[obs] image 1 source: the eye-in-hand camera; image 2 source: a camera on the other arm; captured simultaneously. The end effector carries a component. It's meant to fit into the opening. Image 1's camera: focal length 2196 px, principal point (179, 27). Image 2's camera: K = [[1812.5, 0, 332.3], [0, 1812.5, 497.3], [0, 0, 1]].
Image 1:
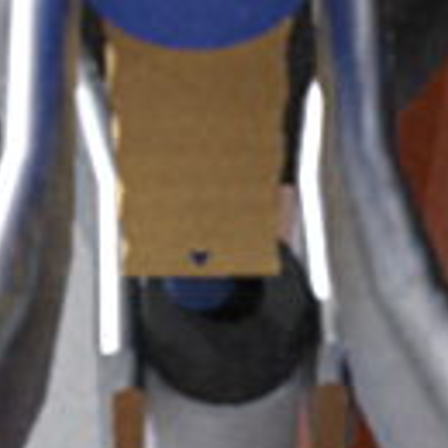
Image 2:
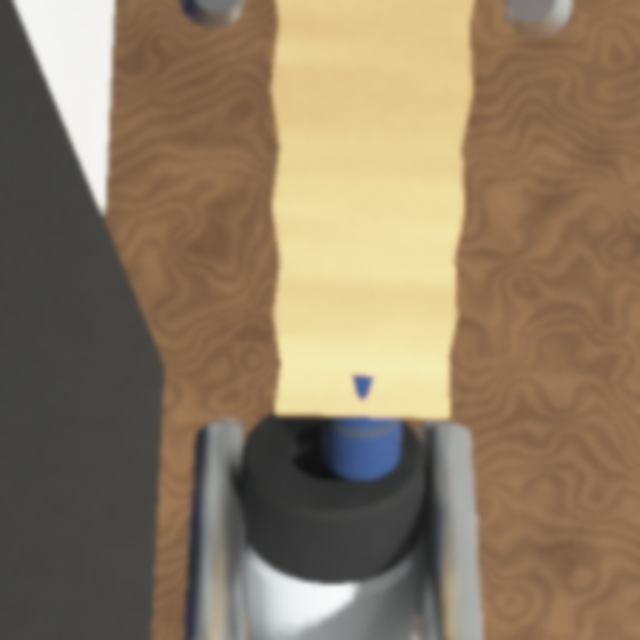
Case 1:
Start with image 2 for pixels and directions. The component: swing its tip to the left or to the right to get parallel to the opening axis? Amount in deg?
Right, 1°
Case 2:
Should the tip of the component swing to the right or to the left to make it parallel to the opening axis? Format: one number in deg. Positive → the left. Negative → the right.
-1
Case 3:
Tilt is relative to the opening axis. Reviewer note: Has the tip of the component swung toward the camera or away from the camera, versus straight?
The tip has swung 2° toward the camera.
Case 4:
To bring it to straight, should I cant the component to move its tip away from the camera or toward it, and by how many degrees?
Tip away from the camera, 2°
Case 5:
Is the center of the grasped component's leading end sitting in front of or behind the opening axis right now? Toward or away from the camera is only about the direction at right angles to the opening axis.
In front
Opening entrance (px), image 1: (226, 288)
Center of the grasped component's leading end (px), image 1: (200, 279)
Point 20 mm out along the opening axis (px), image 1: (230, 124)
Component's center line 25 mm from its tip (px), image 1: (197, 79)
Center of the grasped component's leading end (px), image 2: (360, 455)
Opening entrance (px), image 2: (332, 451)
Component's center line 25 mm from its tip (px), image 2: (371, 103)
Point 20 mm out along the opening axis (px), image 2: (332, 187)
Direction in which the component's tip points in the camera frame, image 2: [-0.01, 0.75, 0.66]
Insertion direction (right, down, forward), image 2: [0.00, 0.72, 0.69]
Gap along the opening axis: 0 mm
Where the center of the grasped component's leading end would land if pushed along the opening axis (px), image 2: (360, 458)
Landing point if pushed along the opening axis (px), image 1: (200, 281)
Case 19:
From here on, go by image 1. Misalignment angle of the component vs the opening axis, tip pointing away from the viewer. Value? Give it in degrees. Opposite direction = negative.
2
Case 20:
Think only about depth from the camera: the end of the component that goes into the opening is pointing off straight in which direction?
Away from the camera
